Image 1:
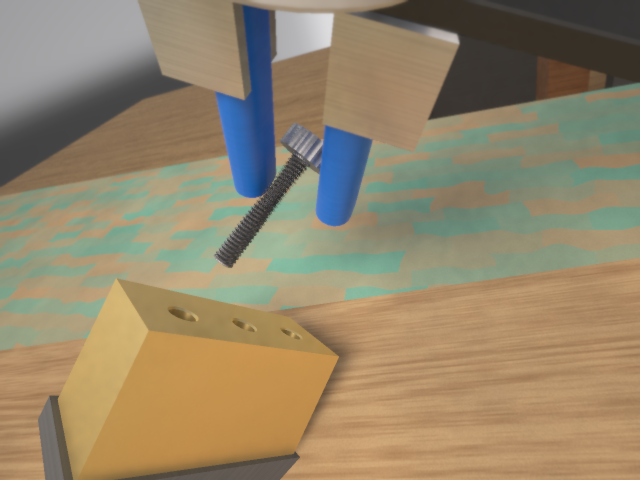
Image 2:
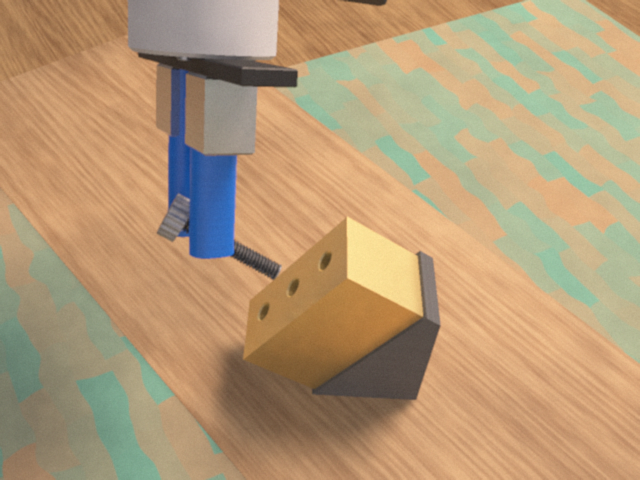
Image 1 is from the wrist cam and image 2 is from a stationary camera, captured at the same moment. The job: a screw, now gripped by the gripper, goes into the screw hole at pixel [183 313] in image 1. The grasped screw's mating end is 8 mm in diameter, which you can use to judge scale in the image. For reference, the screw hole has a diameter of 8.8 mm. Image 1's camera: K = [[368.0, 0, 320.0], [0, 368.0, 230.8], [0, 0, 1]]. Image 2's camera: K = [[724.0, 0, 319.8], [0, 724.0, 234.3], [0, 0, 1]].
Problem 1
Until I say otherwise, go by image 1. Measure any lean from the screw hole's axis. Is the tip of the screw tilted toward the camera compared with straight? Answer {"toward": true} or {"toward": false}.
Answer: {"toward": false}
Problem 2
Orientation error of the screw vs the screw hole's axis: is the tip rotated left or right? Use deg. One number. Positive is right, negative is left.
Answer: -12
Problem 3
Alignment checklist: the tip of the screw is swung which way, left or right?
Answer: left
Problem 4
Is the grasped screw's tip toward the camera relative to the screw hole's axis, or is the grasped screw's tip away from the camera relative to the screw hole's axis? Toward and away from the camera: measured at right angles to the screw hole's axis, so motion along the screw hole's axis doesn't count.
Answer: Away
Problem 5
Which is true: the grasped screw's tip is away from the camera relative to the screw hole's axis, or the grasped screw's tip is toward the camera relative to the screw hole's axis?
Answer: Away
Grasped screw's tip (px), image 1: [222, 261]
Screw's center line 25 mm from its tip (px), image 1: [265, 205]
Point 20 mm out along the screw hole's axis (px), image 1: [210, 255]
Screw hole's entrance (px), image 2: [324, 260]
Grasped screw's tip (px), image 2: [277, 272]
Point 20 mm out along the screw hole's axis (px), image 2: [288, 241]
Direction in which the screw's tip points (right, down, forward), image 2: [0.85, 0.48, 0.23]
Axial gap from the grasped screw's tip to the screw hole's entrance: 17.5 mm
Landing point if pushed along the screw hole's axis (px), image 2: [309, 288]
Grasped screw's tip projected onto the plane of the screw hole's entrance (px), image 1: [200, 307]
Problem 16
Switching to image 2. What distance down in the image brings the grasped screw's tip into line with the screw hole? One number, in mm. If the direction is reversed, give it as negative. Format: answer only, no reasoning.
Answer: -14.0
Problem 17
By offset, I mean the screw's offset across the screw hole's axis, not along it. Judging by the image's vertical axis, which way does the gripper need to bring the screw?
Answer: Up
